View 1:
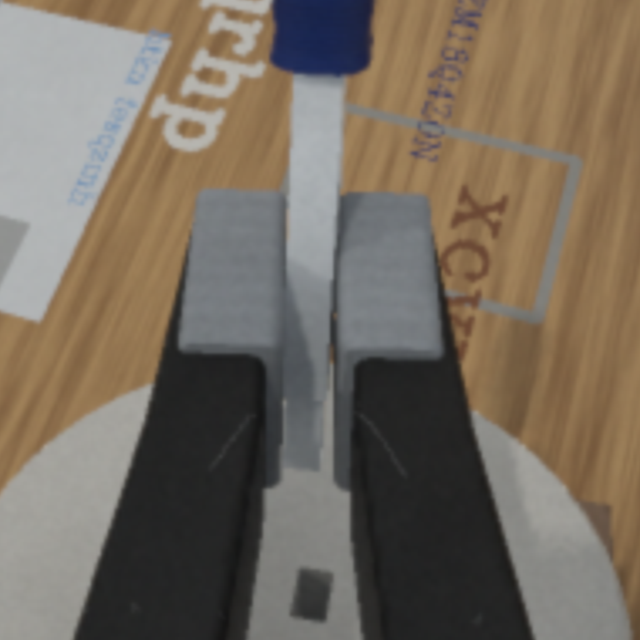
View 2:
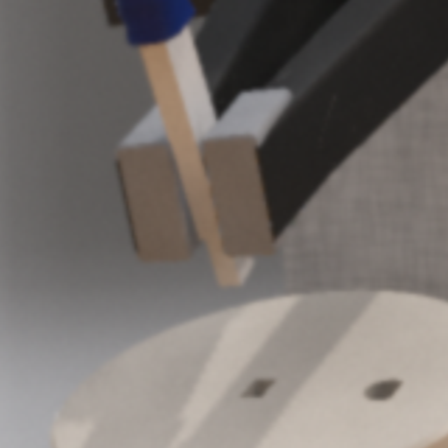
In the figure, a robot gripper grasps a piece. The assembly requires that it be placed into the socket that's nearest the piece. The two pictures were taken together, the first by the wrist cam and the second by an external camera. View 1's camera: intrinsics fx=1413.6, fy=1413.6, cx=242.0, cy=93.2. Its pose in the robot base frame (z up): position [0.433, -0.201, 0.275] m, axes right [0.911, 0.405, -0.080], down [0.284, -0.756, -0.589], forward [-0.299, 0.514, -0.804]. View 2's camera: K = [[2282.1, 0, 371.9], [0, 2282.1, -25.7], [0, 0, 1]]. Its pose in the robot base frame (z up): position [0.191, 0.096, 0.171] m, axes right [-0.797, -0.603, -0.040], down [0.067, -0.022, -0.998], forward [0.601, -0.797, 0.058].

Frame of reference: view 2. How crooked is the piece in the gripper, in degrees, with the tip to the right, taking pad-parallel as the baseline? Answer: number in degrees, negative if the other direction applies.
1.3
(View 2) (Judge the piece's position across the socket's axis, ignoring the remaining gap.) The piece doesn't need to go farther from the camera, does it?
Yes, it does.
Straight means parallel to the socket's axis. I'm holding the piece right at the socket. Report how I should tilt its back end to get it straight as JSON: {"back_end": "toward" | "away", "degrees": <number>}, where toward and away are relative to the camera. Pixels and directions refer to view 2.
{"back_end": "away", "degrees": 8.8}
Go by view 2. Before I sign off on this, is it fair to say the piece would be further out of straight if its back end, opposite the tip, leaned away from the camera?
No
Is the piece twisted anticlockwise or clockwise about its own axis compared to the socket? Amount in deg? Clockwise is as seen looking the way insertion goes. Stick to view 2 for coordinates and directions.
Anticlockwise, 4.2°
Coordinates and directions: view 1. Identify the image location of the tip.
(304, 450)
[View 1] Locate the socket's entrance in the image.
(312, 594)
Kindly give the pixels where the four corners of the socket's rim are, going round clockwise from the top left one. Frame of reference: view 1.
(299, 566), (334, 572), (325, 622), (289, 616)
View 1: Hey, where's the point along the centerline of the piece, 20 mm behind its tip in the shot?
(312, 268)
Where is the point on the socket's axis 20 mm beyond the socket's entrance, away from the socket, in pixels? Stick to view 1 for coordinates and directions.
(315, 459)
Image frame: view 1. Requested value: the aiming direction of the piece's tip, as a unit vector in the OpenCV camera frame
[-0.02, 0.91, 0.42]
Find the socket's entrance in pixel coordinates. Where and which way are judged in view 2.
(258, 388)
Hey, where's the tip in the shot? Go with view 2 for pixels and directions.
(237, 275)
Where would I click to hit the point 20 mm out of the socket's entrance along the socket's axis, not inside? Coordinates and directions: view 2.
(232, 263)
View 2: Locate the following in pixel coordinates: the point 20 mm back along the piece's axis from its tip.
(201, 157)
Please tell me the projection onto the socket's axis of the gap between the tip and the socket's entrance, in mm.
18.9 mm
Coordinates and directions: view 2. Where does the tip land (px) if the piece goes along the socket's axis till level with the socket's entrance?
(261, 393)
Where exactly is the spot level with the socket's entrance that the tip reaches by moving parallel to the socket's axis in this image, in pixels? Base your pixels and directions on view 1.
(302, 577)
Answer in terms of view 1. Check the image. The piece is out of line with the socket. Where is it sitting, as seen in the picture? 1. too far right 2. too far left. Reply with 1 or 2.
2
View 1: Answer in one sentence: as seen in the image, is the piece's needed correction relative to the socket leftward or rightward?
Its needed correction is rightward.
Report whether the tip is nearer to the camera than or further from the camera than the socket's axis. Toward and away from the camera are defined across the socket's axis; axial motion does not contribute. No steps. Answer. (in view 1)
Further
